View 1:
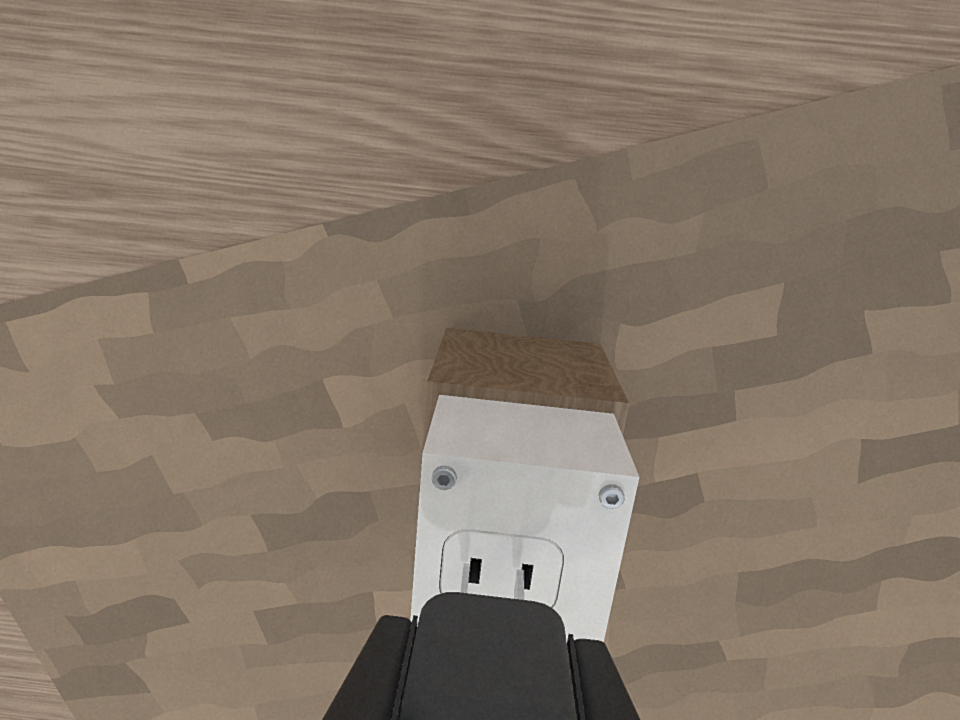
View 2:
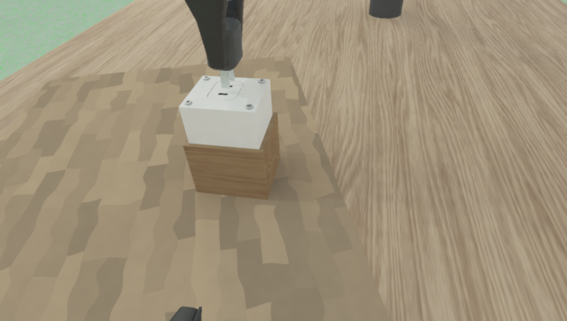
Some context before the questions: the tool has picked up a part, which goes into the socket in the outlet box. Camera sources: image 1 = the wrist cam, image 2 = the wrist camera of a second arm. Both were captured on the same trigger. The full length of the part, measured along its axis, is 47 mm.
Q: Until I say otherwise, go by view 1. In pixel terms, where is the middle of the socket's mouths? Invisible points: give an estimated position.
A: [500, 573]

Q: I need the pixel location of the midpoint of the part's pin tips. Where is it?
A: [492, 576]

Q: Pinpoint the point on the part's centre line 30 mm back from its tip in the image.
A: [488, 679]

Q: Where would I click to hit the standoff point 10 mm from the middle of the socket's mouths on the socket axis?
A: [499, 603]

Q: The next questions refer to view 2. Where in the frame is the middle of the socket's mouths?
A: [225, 90]

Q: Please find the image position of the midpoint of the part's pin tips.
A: [228, 84]

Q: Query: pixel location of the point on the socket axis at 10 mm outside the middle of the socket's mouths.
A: [223, 78]

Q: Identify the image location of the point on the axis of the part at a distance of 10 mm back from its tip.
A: [227, 72]

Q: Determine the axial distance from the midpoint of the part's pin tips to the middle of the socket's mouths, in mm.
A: 4.0 mm

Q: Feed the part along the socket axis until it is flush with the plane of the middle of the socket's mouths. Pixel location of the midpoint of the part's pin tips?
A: [229, 88]

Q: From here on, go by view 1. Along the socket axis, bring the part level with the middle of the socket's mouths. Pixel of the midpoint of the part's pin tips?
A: [492, 565]

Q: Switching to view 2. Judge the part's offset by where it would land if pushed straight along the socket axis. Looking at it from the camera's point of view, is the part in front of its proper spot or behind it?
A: behind

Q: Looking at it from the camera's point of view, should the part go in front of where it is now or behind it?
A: front

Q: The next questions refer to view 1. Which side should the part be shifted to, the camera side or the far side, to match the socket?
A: The far side, 2.4 mm.

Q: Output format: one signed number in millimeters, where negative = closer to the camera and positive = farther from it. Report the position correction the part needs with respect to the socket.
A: 2.4
